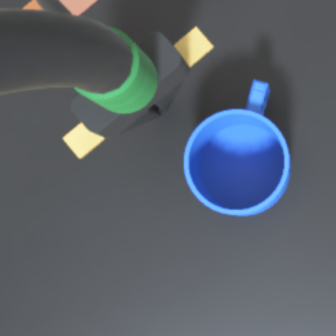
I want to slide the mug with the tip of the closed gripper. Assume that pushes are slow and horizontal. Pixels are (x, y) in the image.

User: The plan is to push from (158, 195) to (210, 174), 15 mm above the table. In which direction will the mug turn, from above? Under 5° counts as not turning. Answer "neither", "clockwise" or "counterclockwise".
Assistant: neither
